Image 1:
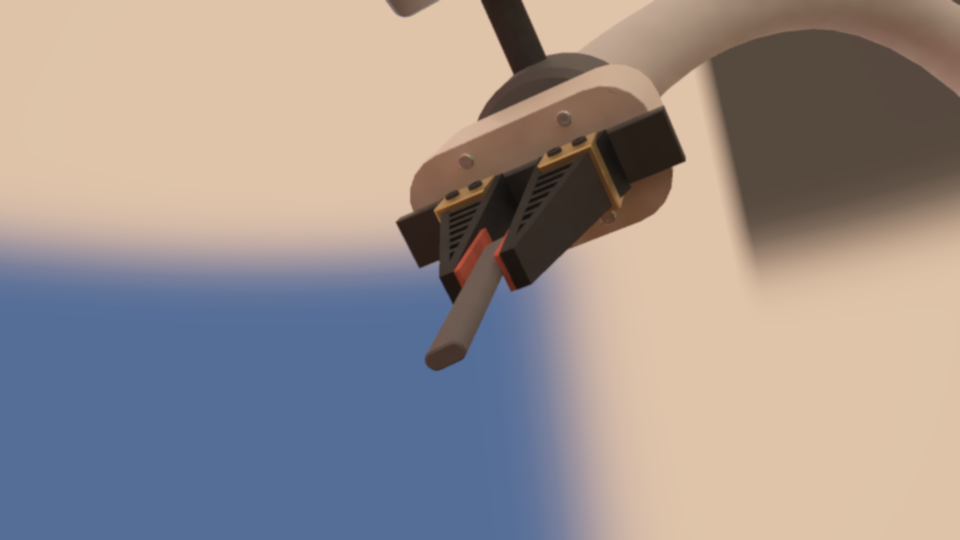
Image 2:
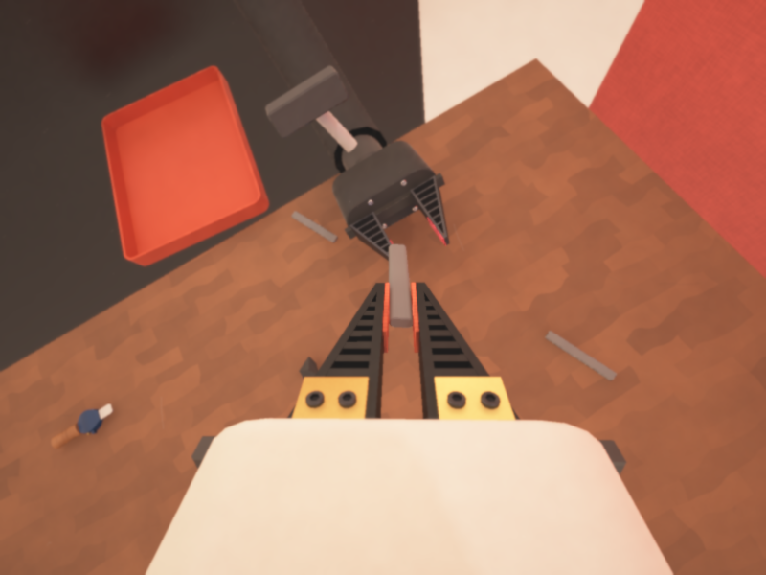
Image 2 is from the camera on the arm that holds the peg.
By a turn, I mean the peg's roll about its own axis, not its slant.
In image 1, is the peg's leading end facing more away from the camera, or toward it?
toward

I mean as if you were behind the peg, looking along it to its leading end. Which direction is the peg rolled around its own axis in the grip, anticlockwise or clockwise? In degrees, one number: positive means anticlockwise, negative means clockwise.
-5

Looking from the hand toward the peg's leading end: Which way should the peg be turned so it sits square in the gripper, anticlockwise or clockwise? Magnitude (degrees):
anticlockwise, 5°

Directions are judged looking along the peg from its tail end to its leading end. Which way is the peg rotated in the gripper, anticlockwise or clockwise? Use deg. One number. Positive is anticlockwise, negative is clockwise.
-5
